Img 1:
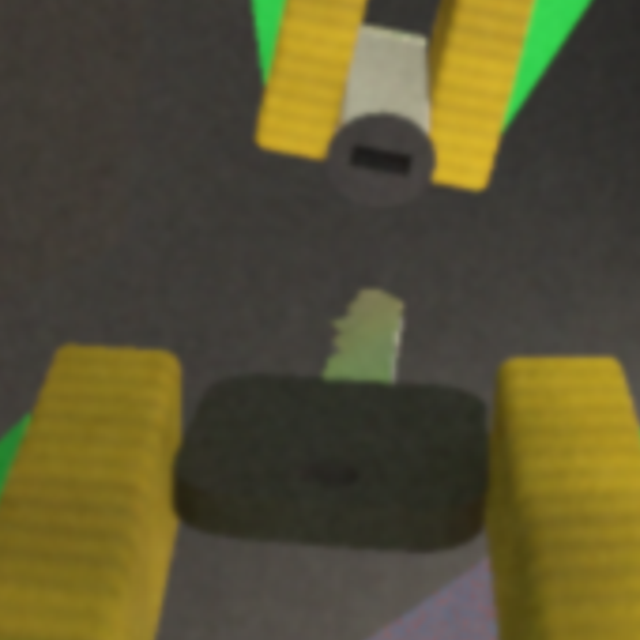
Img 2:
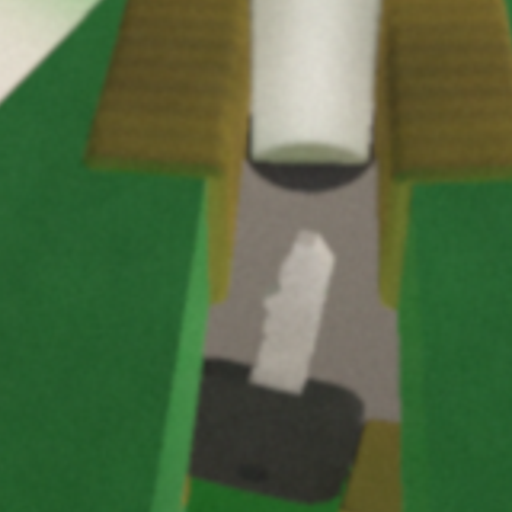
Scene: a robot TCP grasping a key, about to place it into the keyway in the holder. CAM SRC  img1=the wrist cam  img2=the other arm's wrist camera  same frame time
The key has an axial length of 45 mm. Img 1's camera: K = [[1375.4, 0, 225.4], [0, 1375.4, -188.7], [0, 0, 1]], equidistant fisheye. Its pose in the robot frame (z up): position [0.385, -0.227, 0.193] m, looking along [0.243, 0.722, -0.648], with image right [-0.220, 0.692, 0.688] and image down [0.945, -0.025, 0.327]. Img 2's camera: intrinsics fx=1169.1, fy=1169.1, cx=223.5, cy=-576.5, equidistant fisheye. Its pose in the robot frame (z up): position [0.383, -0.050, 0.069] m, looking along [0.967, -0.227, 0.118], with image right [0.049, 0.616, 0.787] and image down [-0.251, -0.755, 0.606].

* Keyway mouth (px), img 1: [380, 160]
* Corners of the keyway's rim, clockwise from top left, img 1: [353, 143], [413, 155], [407, 176], [348, 165]
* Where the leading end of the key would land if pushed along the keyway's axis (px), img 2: [312, 114]
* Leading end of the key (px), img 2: [306, 238]
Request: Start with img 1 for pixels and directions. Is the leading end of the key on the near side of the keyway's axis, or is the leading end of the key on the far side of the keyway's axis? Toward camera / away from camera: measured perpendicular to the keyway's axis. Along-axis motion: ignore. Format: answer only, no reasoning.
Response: Far side
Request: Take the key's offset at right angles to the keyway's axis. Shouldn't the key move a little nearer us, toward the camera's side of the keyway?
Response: Yes
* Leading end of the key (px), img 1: [370, 301]
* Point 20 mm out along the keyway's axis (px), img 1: [377, 266]
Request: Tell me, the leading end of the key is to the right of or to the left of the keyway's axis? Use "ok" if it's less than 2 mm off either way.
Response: ok
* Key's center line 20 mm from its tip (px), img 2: [279, 360]
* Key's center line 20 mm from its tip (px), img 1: [353, 380]
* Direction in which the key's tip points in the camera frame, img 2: [0.11, -0.99, -0.04]
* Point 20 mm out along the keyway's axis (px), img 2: [305, 250]
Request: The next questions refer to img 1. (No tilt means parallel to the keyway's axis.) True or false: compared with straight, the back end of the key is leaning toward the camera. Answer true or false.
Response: true
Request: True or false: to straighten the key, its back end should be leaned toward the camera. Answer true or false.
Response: false
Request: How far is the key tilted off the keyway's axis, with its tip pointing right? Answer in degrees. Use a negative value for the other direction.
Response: 3
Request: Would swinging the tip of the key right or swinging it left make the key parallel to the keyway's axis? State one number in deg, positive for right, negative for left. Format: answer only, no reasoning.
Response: -3
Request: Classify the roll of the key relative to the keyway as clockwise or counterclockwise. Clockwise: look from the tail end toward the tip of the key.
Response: Counterclockwise
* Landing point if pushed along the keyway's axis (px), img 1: [375, 181]
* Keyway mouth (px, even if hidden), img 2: [310, 138]
